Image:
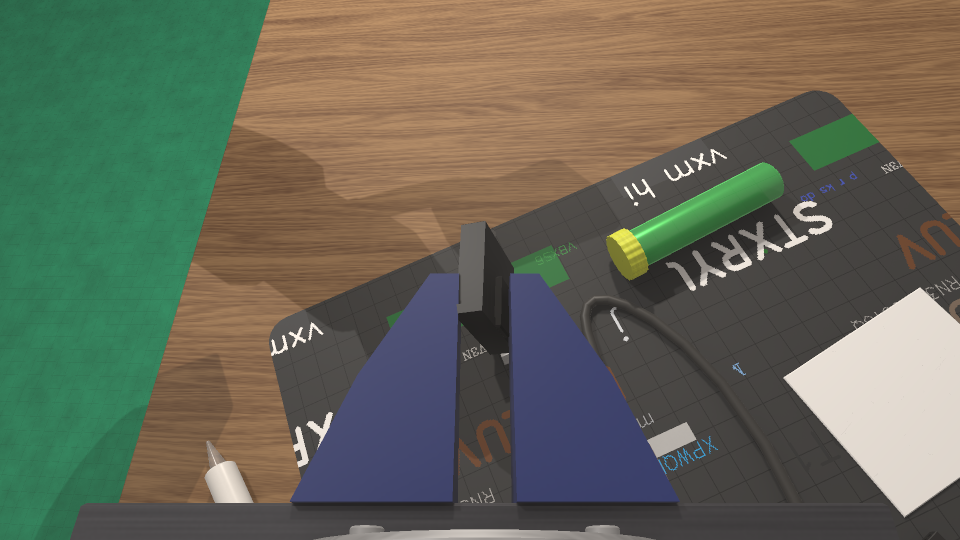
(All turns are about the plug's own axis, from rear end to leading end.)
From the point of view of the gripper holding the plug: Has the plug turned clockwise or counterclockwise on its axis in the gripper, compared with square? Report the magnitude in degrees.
Counterclockwise, 19 deg

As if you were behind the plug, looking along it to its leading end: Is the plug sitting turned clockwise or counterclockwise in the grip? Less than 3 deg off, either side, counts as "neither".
Counterclockwise

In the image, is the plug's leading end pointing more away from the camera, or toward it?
Away

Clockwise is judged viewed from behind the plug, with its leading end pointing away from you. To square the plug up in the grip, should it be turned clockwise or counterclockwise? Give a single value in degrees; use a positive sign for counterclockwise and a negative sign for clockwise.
-19

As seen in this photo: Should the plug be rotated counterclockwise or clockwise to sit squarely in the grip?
Clockwise
